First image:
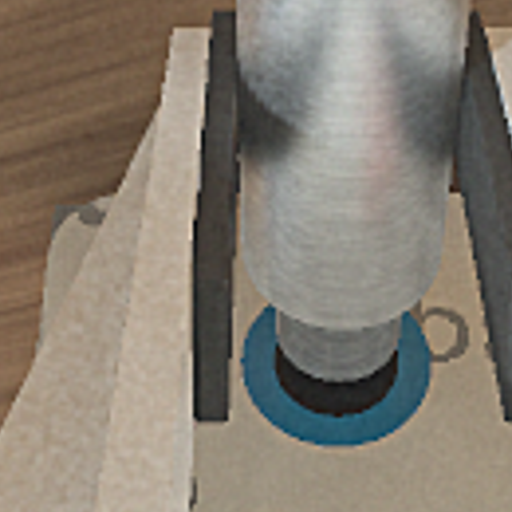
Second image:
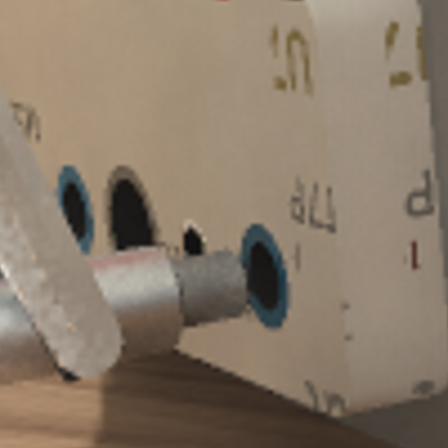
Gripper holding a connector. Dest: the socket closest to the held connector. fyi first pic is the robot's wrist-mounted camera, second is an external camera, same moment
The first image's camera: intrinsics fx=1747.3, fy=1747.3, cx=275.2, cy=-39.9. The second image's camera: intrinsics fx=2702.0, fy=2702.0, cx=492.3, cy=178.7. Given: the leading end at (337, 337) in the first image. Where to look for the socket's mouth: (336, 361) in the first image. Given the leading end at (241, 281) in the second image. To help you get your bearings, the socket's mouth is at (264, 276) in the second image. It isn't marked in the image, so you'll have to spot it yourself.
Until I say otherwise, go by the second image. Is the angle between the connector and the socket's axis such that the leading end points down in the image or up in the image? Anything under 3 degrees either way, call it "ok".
ok

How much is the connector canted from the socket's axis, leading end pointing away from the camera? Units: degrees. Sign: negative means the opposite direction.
0
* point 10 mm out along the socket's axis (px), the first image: (339, 298)
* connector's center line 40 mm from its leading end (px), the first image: (351, 30)
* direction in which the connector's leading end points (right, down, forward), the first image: [0.00, 0.71, 0.71]
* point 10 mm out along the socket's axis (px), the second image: (206, 288)
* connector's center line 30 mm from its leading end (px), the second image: (63, 317)
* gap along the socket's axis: 3.9 mm
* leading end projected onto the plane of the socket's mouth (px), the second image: (264, 276)
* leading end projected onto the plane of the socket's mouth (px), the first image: (336, 361)
